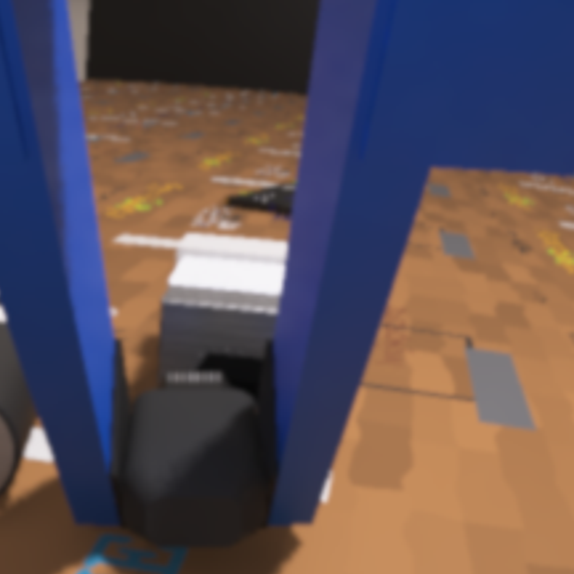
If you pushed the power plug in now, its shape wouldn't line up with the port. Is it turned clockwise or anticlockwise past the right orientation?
It's turned anticlockwise past it.

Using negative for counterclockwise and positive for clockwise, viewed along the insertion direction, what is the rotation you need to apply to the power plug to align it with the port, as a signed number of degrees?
+4°

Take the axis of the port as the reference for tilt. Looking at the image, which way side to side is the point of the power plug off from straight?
Left

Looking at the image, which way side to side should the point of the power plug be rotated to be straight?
Right

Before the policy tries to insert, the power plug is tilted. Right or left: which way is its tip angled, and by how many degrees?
Left, 8 degrees

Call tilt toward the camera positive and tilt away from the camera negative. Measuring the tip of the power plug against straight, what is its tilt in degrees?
+2°

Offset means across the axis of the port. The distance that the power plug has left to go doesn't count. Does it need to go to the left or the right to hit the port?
right
